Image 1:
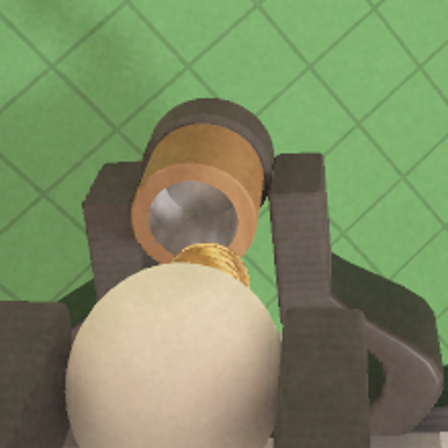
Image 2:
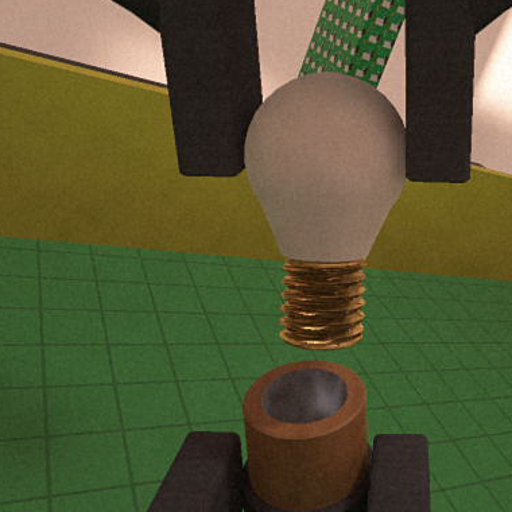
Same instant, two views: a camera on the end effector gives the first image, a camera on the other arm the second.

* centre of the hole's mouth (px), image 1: [193, 220]
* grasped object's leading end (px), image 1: [207, 283]
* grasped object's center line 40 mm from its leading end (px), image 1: [163, 418]
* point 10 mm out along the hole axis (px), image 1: [183, 255]
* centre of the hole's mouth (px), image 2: [305, 394]
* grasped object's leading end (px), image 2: [321, 338]
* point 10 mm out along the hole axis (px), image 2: [302, 345]
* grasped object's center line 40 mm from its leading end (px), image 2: [330, 95]
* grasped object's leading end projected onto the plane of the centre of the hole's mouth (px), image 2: [324, 406]
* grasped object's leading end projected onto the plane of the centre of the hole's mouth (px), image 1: [218, 235]
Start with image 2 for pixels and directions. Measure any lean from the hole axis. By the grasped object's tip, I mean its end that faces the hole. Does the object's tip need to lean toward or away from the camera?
It needs to lean away from the camera.
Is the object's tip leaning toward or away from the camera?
It's leaning toward the camera.
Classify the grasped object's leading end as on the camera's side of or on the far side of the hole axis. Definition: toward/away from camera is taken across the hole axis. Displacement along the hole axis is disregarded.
camera's side
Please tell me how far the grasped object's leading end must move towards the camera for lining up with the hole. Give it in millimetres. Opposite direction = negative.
-4
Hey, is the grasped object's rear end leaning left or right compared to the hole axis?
right
